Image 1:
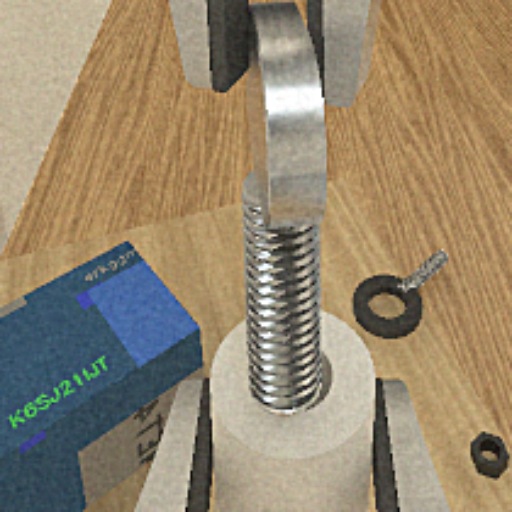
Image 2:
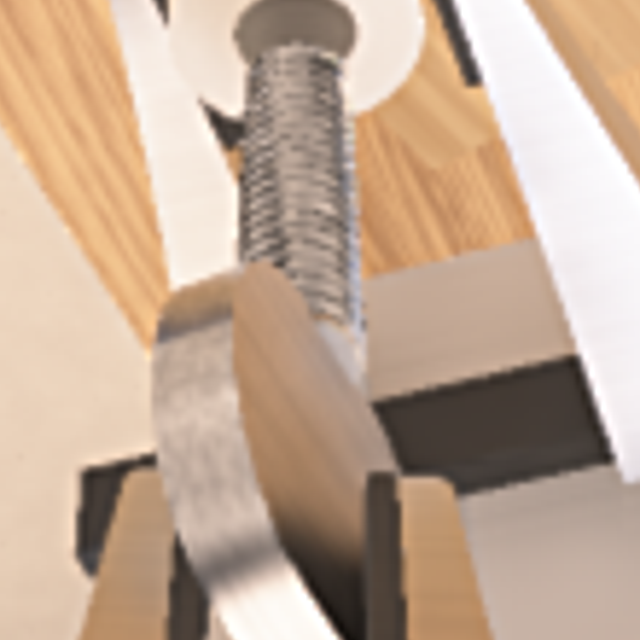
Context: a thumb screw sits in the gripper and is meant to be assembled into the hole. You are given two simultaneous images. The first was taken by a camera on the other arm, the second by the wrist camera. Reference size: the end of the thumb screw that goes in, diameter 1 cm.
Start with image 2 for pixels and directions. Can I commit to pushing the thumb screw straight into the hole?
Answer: Not yet. Swing the thumb screw's tail end 2.8° right and 6.5° away from the camera, pivoting on its tip. Shift the thumb screw 3.7 mm toward the camera. Then guide it straight in.
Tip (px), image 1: [284, 385]
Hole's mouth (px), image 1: [292, 373]
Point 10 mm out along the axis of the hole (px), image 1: [292, 318]
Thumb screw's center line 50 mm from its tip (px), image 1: [277, 30]
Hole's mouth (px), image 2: [295, 34]
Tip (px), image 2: [298, 85]
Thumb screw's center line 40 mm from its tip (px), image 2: [296, 490]
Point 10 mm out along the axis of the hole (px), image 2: [301, 122]
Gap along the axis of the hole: 2.3 mm
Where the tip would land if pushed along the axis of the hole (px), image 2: [296, 65]
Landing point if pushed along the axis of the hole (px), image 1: [284, 398]
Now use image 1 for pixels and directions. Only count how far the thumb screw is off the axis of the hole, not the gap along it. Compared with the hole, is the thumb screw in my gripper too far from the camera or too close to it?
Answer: It's too close to the camera.
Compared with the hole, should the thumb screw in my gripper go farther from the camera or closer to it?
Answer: It should go farther from the camera.
